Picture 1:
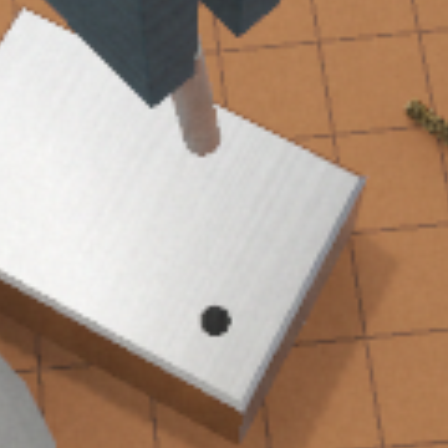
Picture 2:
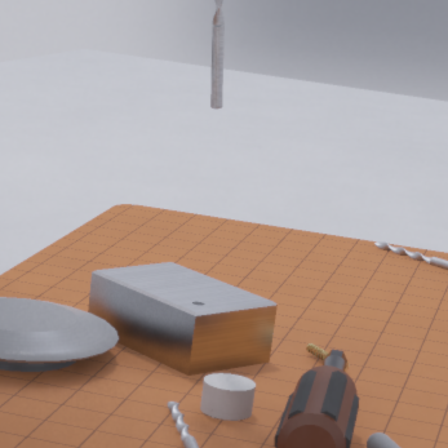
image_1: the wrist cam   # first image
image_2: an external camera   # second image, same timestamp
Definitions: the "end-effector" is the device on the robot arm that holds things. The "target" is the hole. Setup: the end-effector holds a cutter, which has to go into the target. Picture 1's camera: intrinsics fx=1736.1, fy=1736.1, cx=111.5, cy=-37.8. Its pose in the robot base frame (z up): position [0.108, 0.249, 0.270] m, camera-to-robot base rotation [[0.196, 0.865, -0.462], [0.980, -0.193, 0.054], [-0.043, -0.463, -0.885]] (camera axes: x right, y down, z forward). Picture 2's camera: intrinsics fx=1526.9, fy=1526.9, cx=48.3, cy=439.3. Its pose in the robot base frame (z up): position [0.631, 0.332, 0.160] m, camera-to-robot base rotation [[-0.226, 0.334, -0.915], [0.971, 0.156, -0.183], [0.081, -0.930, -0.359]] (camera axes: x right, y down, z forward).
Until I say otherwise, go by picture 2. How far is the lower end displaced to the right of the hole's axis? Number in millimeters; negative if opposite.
-2.2

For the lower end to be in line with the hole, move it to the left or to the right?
Right

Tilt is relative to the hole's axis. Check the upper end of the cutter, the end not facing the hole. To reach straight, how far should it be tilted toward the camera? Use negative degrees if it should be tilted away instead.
-2°

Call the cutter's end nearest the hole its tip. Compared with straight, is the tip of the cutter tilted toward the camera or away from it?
The tip is tilted 2° away from the camera.

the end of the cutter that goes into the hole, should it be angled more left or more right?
left
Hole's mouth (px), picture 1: (215, 320)
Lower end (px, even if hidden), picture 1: (202, 139)
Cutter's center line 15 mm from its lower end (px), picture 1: (192, 97)
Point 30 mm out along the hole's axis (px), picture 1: (217, 263)
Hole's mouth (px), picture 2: (198, 303)
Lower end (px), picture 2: (216, 108)
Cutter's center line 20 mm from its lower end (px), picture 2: (217, 55)
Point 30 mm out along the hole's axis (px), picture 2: (207, 231)
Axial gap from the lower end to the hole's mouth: 78.2 mm
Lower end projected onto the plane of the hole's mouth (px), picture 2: (193, 302)
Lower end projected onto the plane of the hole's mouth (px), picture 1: (200, 319)
